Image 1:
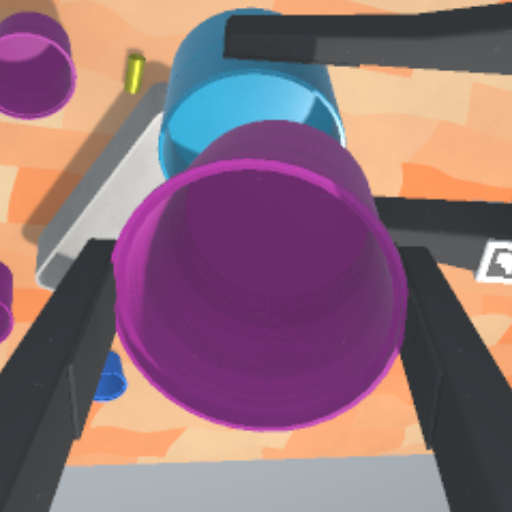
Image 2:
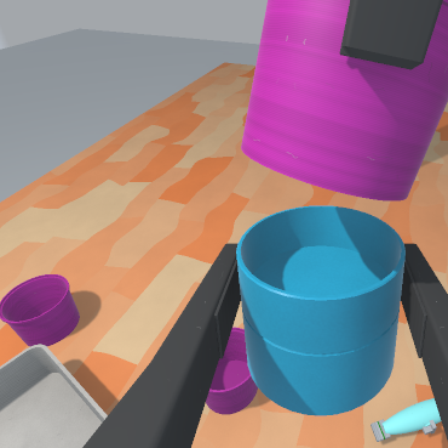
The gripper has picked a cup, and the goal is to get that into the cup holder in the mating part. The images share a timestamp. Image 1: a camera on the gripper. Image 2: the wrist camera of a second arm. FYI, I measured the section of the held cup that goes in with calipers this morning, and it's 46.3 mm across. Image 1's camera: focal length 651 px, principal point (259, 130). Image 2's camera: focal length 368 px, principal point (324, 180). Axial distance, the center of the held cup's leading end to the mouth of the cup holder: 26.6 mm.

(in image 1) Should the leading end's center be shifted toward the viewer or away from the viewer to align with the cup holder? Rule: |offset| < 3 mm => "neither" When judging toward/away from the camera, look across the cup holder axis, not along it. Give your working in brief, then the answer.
Image 1: leading end at (276, 212), cup holder at (252, 154)
Image 2: leading end at (325, 168), cup holder at (321, 242)
Let g be the gap along the axis, d the offset away from image 1's camera, and s the offset to the right in image 1
s ≈ 5.2 mm
In image 1 it looks 14.4 mm out along the axis: 0.56 g + 0.83 d - 0.02 s = 14.4
In image 2 it looks 19.8 mm out along the axis: 0.85 g - 0.07 d - 0.53 s = 19.8
Solving: g = 26.5 mm, d = -0.4 mm
Final answer: neither

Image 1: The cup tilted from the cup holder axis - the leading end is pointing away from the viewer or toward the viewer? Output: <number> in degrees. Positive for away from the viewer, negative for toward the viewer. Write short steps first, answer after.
Leading end at (276, 212)
30 mm back along its center line: (262, 269)
If it were straight, that would be at (285, 306)
The difference has a component of 32.0 px toward the viewer
At about 3.59 px/mm, that's 32.0 / 3.59 = 8.9 mm
Its back end leans asin(8.9 / 30) = 17° that way, so its leading end points away from the viewer
Final answer: 17

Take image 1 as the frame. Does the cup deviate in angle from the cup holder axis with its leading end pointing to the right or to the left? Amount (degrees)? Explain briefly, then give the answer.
Leading end at (276, 212)
30 mm back along its center line: (262, 269)
If it were straight, that would be at (285, 306)
The difference has a component of 20.0 px to the left
At about 4.99 px/mm, that's 20.0 / 4.99 = 4.0 mm
Its back end leans asin(4.0 / 30) = 8° that way, so its leading end points to the right
Final answer: Right, 8°

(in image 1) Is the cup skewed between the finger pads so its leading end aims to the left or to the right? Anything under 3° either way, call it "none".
Right

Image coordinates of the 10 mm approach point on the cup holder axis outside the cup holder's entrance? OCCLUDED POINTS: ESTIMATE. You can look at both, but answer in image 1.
(253, 175)

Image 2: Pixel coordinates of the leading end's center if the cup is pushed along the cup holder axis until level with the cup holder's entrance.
(324, 251)

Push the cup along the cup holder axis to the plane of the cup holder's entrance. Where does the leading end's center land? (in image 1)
(271, 151)

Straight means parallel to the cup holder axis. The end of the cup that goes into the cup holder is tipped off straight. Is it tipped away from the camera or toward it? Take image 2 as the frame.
toward

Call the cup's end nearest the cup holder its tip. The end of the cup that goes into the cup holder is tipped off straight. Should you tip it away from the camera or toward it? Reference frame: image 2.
away
